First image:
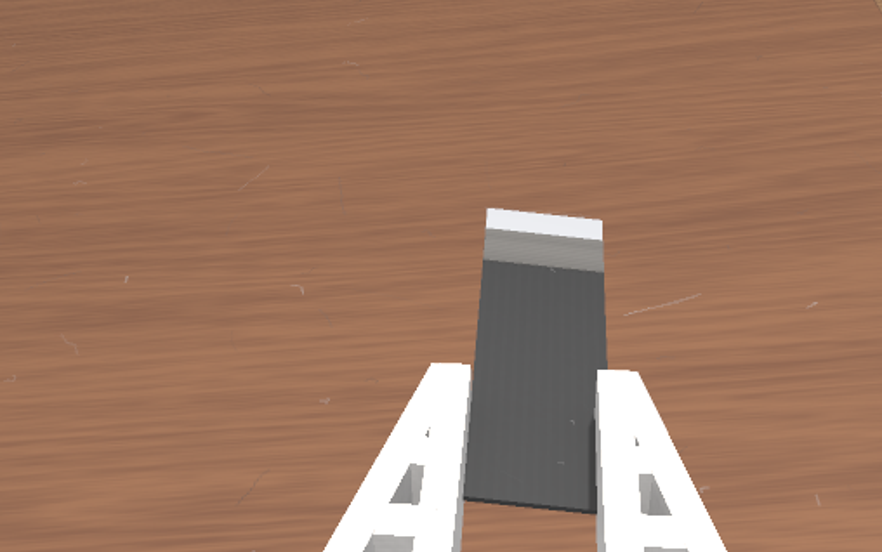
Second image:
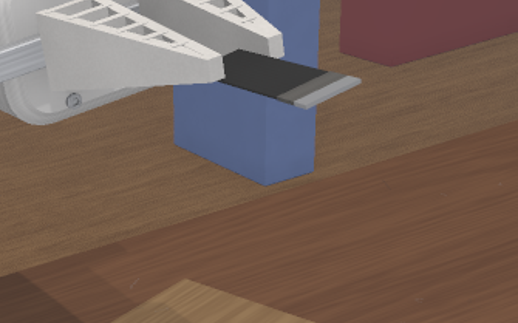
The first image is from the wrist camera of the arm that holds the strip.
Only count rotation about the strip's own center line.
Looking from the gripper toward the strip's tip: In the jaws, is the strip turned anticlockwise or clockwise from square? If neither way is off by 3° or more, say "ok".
Clockwise
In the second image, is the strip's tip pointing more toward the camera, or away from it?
Toward
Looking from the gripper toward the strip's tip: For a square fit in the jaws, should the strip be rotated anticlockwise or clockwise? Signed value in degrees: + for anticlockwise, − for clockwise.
5.2
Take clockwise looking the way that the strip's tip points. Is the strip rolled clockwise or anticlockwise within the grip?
Clockwise
